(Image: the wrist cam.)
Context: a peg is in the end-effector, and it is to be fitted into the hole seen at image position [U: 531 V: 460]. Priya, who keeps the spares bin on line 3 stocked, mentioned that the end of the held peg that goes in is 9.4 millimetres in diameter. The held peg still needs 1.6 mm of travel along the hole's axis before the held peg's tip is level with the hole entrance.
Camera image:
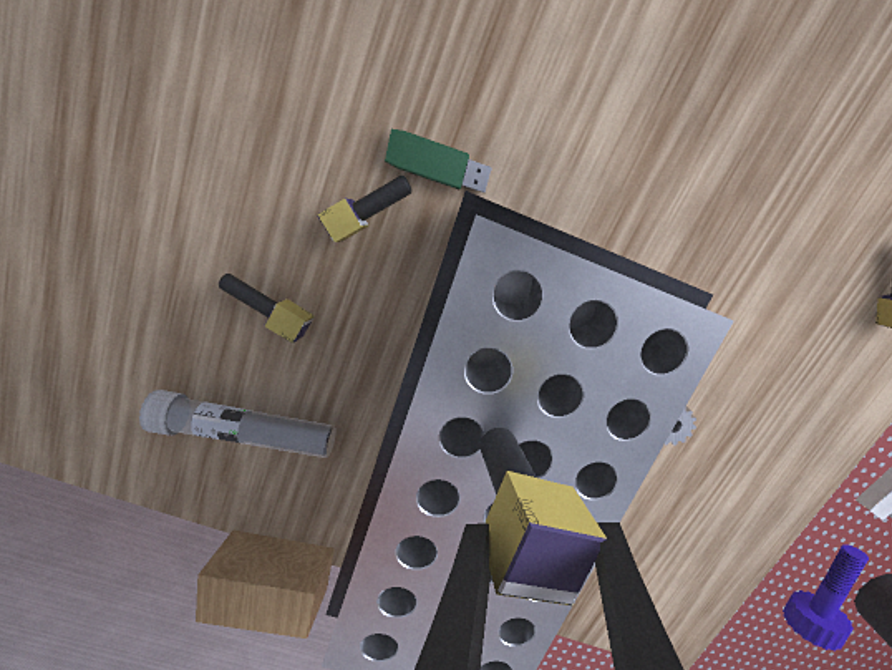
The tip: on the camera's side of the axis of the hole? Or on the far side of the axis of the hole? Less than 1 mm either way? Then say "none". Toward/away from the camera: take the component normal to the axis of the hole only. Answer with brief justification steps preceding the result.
Tip at (497, 442), hole at (531, 460)
Gap along the axis ≈ 1.6 mm
Pushed straight in, it lands at (496, 439)
Its miss has a component of 26.2 px towards the camera
Scale that way ≈ 3.39 px/mm
Offset = 26.2 / 3.39 = 7.7 mm
So: Camera's side
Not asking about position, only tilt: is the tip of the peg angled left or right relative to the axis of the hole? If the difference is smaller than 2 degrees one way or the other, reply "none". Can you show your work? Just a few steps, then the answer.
Tip at (497, 442)
30 mm back along its center line: (527, 511)
If it were straight, that would be at (503, 513)
The difference has a component of 23.7 px right
At about 5.15 px/mm, that's 23.7 / 5.15 = 4.6 mm
Its back end leans asin(4.6 / 30) = 9° that way, so its tip points left
So: Left
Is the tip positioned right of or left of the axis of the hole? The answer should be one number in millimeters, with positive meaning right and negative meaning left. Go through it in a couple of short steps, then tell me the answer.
Tip at (497, 442), hole at (531, 460)
Gap along the axis ≈ 1.6 mm
Pushed straight in, it lands at (496, 439)
Its miss has a component of 30.5 px left
Scale that way ≈ 3.82 px/mm
Offset = 30.5 / 3.82 = 8.0 mm
So: -8.0
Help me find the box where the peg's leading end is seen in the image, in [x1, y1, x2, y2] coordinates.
[483, 429, 510, 454]
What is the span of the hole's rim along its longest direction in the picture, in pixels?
43 px
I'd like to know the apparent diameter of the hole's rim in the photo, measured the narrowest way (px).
37 px
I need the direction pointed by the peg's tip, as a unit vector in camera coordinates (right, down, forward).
[-0.20, -0.35, 0.91]
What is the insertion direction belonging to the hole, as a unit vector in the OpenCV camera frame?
[-0.05, -0.36, 0.93]
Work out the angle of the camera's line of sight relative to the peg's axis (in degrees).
29 degrees
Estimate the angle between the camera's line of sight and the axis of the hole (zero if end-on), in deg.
30 degrees
